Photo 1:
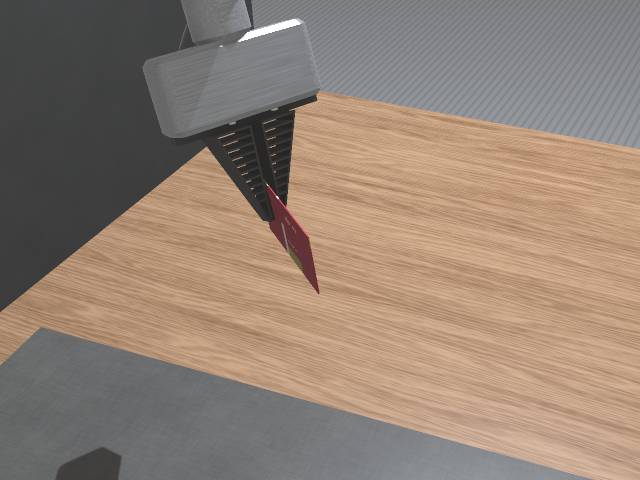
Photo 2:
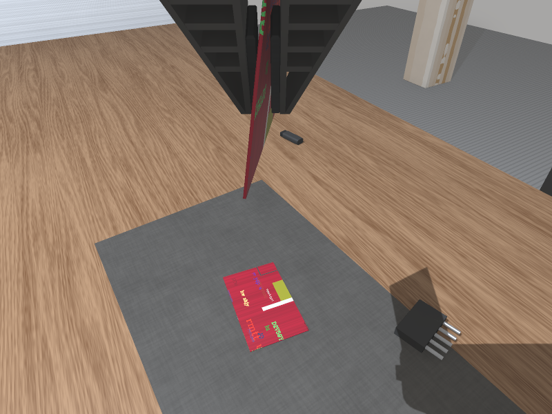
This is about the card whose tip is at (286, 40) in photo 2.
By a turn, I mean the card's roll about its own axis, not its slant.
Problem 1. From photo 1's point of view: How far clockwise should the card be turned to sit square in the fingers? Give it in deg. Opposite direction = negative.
8

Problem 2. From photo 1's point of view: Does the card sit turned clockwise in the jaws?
no

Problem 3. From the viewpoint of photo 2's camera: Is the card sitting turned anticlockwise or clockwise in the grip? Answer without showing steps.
clockwise
